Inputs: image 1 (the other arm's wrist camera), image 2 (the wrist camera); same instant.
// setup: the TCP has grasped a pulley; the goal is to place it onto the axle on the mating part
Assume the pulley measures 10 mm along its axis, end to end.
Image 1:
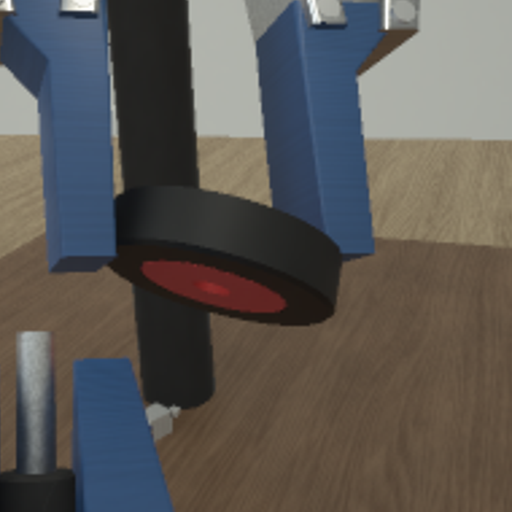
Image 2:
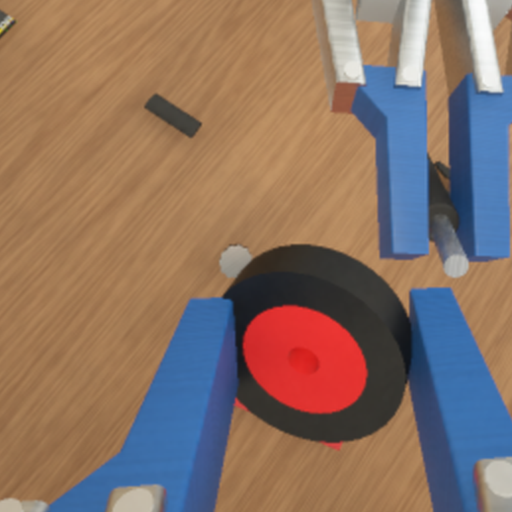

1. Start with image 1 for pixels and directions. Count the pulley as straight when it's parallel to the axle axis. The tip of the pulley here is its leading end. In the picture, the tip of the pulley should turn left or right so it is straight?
right

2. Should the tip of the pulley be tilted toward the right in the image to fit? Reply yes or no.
yes

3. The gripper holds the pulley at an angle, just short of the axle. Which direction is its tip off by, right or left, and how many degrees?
Left, 18 degrees

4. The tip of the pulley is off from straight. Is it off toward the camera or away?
toward

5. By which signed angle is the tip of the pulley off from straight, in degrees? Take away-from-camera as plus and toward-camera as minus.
-7°

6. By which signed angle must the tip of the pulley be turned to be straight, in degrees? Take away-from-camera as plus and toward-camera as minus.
+7°

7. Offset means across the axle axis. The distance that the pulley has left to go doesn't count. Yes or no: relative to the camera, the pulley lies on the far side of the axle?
Yes

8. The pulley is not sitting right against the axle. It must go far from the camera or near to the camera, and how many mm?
Near to the camera, by 15 mm.

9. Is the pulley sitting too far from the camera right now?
Yes

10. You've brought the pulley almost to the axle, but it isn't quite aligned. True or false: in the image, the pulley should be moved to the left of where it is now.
True

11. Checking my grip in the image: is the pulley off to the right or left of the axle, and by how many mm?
Right, 29 mm
